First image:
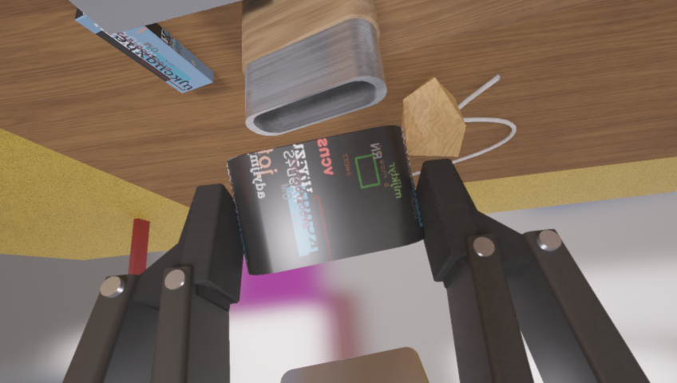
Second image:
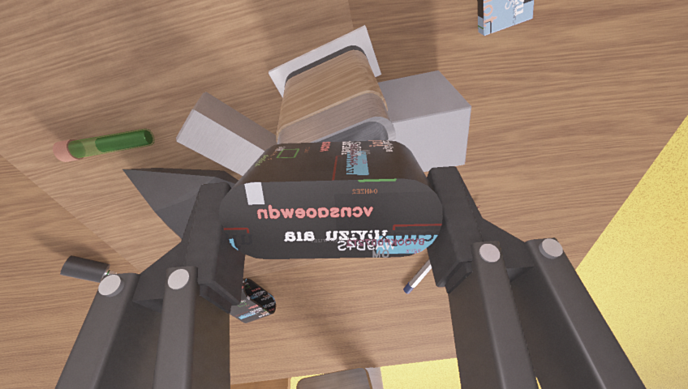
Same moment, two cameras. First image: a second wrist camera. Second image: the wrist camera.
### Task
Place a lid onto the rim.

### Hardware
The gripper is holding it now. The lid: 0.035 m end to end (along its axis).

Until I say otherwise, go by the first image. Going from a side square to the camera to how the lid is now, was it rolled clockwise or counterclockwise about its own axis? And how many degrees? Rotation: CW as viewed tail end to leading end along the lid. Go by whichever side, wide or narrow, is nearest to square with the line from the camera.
Counterclockwise, 3 degrees
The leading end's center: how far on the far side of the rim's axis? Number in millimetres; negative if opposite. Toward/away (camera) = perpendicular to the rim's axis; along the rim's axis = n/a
0
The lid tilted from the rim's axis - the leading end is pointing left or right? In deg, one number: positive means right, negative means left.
-7
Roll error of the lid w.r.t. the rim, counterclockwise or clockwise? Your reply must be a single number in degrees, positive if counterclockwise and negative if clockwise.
-21
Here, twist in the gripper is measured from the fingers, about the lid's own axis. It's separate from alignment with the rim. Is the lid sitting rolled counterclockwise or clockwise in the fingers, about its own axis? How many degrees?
Clockwise, 1 degree
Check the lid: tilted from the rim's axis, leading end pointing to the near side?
Yes
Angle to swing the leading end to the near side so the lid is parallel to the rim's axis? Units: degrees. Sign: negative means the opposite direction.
-16
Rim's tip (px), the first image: (312, 110)
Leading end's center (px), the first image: (315, 146)
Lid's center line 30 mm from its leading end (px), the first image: (333, 238)
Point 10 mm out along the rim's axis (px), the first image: (315, 136)
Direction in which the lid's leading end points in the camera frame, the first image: [-0.20, -0.98, 0.02]
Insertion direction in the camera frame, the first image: [-0.10, -0.95, 0.30]
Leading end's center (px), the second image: (336, 172)
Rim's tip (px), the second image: (333, 153)
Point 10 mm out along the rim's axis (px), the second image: (335, 168)
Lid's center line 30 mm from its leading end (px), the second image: (330, 212)
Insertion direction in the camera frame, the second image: [-0.08, -0.65, 0.75]
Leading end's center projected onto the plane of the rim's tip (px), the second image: (334, 152)
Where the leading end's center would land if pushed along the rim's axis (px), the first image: (312, 110)
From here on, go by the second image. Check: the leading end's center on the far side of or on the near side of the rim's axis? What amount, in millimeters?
0 mm
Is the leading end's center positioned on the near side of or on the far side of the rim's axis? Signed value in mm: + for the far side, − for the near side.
0
